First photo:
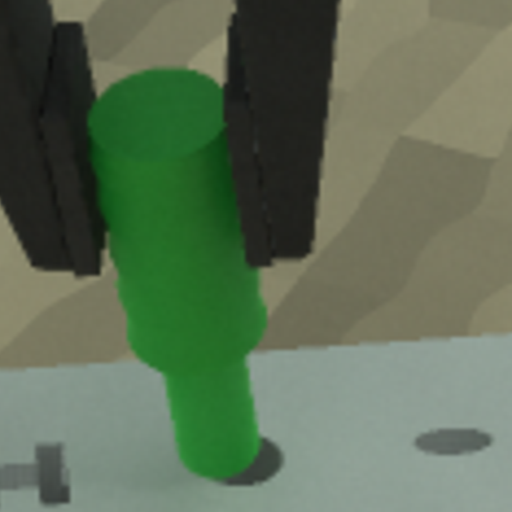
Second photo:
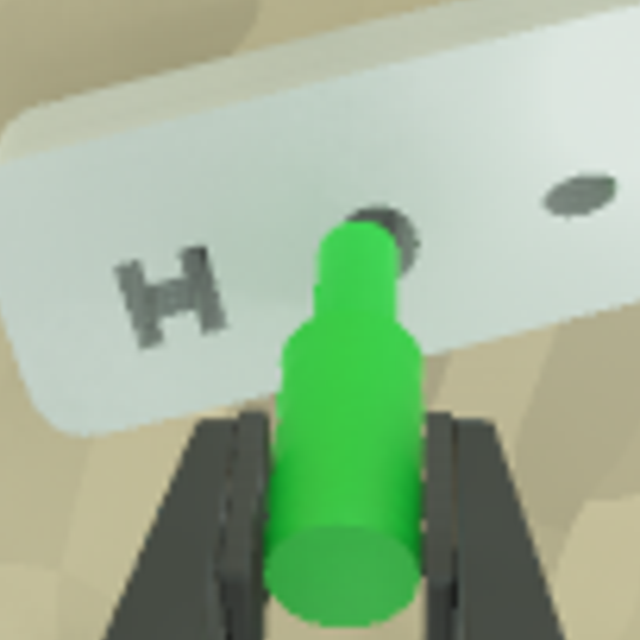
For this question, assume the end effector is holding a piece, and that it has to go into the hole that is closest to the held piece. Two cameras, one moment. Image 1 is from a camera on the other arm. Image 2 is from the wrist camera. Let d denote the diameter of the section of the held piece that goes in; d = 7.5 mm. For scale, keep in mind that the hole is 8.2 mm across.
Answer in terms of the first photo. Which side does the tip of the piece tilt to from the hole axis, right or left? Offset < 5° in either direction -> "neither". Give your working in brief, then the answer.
Tip at [219, 448]
30 mm back along its center line: [176, 211]
If it were straight, that would be at [224, 160]
The difference has a component of 45.5 px left
At about 11.95 px/mm, that's 45.5 / 11.95 = 3.8 mm
Its tail end leans asin(3.8 / 30) = 7° that way, so its tip points right
=> right
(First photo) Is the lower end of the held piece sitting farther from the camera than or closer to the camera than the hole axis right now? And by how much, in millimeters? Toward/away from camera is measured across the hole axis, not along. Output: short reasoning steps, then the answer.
The first photo: tip at [219, 448], hole at [238, 458]
The second photo: tip at [358, 252], hole at [376, 247]
Let g be the gap along the axis, d the offset away from the first photo's camera, and s the offset to the right in the first photo
s ≈ -1.8 mm
In the first photo it looks 0.9 mm out along the axis: 0.8 g + 0.6 d = 0.9
In the second photo it looks 0.1 mm out along the axis: 0.38 g - 0.92 d + 0.15 s = 0.1
Solving: g = 1.1 mm, d = 0.0 mm
=> 0.0 mm
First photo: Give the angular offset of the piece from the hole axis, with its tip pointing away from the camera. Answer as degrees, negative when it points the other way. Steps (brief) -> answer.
If it were straight, the piece would be seen about 54° from end-on
It's seen about 41° from end-on
Its tail end leans 54 - 41 = 13° closer to the camera, so its tip points farther from the camera
=> 13
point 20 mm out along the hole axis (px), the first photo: [242, 272]
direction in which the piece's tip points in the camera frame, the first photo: [0.09, 0.76, 0.64]
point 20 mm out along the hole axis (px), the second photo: [398, 335]
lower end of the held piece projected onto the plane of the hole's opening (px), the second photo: [357, 248]
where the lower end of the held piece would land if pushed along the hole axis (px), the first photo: [219, 457]
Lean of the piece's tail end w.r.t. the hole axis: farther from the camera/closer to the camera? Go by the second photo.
farther
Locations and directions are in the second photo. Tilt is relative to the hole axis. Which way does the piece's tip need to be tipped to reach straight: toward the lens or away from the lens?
Away from the lens, by 12°.
